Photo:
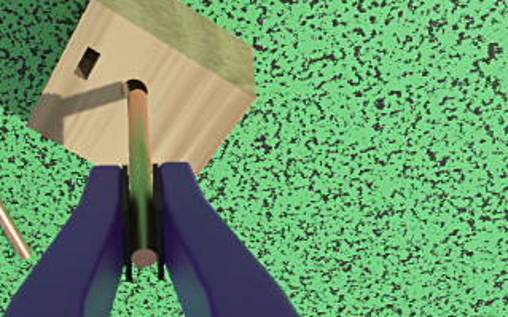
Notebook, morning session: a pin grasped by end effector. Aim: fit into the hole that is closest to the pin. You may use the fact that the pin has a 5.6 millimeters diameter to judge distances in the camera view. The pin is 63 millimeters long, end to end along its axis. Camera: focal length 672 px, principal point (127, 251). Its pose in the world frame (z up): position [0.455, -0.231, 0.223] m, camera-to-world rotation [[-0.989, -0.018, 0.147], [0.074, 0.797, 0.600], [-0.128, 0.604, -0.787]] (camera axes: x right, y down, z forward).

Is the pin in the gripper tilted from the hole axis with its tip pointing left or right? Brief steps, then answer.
Tip at (137, 98)
50 mm back along its center line: (142, 216)
If it were straight, that would be at (111, 193)
The difference has a component of 36.8 px right
At about 4.42 px/mm, that's 36.8 / 4.42 = 8.3 mm
Its rear end leans asin(8.3 / 50) = 10° that way, so its tip points left
Final answer: Left
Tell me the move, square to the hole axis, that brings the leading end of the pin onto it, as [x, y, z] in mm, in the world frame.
[1.7, 0.9, 0.0]
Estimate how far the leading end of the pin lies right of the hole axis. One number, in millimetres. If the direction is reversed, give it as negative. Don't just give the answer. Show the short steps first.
Tip at (137, 98), hole at (134, 91)
Gap along the axis ≈ 6.5 mm
Pushed straight in, it lands at (139, 88)
Its miss has a component of 4.5 px right
Scale that way ≈ 3.45 px/mm
Offset = 4.5 / 3.45 = 1.3 mm
Final answer: 1.3
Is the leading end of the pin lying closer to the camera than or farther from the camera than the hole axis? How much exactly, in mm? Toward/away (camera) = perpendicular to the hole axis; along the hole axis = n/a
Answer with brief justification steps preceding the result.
Tip at (137, 98), hole at (134, 91)
Gap along the axis ≈ 6.5 mm
Pushed straight in, it lands at (139, 88)
Its miss has a component of 4.5 px closer to the camera
Scale that way ≈ 3.22 px/mm
Offset = 4.5 / 3.22 = 1.4 mm
Final answer: Closer, 1.4 mm
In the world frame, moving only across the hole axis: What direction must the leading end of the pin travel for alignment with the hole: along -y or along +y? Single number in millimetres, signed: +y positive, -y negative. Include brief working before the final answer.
Move right ≈ -1.3 mm, along [-0.95, 0.32, 0.00]
Move farther from the camera ≈ 1.4 mm, along [0.32, 0.95, 0.00]
y: -1.3 × 0.32 + 1.4 × 0.95 = 0.9 mm
Final answer: 0.9
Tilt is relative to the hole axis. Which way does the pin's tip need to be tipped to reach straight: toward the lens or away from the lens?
Away from the lens, by 5°.
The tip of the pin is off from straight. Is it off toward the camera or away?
toward
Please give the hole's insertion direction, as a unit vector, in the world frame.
[0.00, 0.00, -1.00]
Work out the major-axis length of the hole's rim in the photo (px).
26 px
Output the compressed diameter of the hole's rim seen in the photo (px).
24 px
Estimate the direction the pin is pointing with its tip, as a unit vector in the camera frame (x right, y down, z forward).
[-0.01, -0.70, 0.71]
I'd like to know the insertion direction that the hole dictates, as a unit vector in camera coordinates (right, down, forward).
[0.13, -0.60, 0.79]
